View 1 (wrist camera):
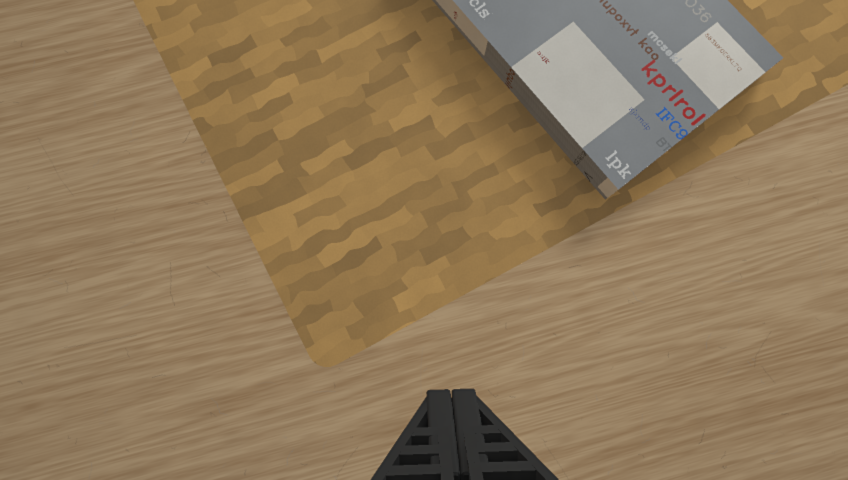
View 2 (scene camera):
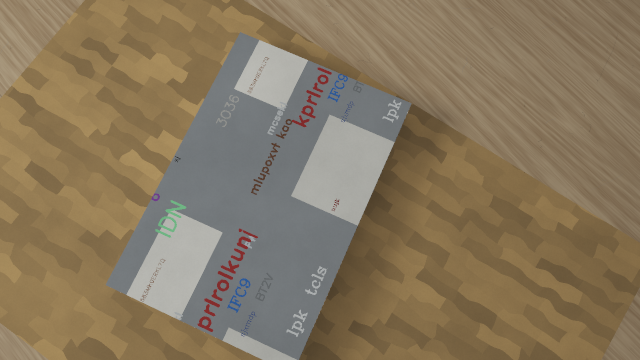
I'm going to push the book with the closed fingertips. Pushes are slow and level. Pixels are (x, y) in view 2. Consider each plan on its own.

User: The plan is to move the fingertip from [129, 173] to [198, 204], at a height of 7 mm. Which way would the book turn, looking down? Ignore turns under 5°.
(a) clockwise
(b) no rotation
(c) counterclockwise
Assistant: c

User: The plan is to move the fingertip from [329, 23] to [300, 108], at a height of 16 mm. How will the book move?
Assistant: It slides along with almost no turn.

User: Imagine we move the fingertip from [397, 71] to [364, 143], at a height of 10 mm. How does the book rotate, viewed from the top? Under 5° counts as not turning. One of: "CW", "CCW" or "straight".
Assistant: CW

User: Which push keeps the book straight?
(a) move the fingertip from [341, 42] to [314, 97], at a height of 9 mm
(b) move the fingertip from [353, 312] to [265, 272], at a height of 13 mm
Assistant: (a)

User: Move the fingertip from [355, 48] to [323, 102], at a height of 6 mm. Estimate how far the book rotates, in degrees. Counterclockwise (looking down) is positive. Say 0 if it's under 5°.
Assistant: 0

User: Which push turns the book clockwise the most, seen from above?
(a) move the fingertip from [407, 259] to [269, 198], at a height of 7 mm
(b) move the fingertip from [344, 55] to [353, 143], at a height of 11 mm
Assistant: (b)
